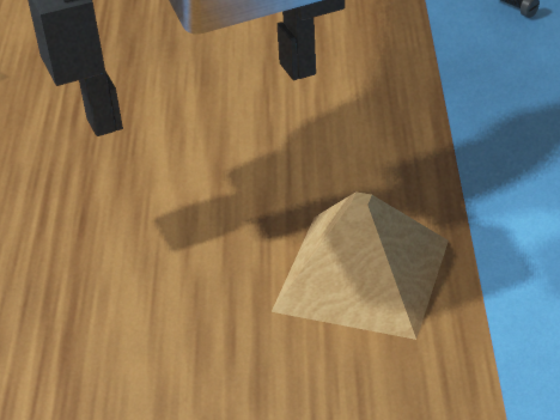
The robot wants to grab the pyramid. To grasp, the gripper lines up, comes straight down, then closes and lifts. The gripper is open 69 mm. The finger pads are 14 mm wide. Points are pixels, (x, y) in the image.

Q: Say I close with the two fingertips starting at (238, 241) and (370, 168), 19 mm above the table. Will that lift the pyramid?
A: No.
